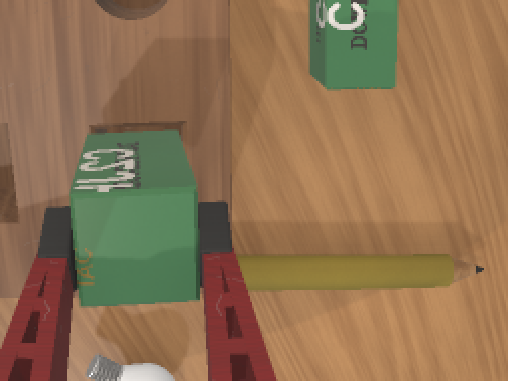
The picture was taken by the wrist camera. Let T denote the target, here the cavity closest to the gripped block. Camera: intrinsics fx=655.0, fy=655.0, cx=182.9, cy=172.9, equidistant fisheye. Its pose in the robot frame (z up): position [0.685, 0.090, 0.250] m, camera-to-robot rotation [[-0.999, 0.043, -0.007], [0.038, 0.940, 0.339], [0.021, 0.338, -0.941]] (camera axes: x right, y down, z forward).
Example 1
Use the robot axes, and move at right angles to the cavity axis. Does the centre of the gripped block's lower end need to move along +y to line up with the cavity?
yes

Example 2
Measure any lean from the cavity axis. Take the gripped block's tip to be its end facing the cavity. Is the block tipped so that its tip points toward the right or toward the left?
Its tip points toward the left.

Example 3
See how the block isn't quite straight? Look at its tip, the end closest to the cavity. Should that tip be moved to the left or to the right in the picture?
Right

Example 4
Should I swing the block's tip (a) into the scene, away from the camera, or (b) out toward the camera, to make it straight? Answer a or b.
b

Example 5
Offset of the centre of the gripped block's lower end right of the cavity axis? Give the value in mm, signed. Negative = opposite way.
-1

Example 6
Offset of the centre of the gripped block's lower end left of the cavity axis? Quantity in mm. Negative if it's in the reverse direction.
1

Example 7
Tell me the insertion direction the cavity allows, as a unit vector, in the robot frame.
[0.00, 0.00, -1.00]

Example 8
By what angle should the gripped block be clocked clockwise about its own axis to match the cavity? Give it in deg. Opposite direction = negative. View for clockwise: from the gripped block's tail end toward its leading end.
0

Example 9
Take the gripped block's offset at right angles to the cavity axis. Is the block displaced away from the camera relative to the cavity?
No

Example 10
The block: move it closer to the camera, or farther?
Farther

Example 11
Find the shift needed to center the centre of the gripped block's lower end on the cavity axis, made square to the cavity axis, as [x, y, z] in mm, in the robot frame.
[-1.0, 2.7, 0.0]
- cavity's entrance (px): [140, 169]
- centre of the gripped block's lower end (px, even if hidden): [134, 175]
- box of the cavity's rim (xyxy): [94, 126, 185, 210]
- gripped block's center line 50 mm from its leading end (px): [136, 241]
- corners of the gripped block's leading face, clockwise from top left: [90, 136], [174, 132], [177, 212], [96, 216]
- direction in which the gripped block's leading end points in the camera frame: [-0.08, -0.27, 0.96]
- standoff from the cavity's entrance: 12 mm
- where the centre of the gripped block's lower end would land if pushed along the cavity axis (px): [136, 161]
